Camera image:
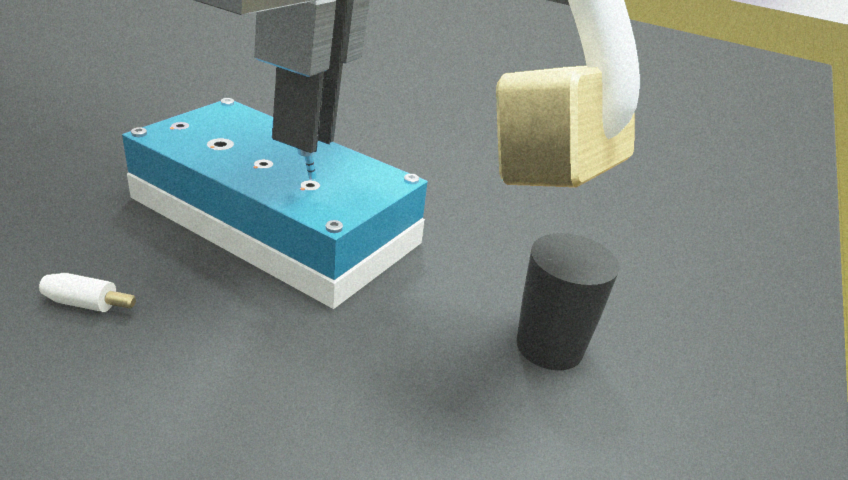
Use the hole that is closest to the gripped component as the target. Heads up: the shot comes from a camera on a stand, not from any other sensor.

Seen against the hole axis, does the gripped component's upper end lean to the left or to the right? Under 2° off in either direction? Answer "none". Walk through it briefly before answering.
Bottom at (312, 178)
10 mm back along its center line: (309, 159)
If it were straight, that would be at (313, 157)
The difference has a component of 4.1 px to the left
At about 2.36 px/mm, that's 4.1 / 2.36 = 1.7 mm
Its upper end leans asin(1.7 / 10) = 10° that way, so its bottom points to the right
Answer: Left
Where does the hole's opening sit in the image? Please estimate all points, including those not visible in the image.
(310, 185)
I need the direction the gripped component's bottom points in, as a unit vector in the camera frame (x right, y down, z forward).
[0.06, 0.76, 0.64]
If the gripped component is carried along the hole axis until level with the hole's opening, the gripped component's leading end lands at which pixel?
(312, 186)
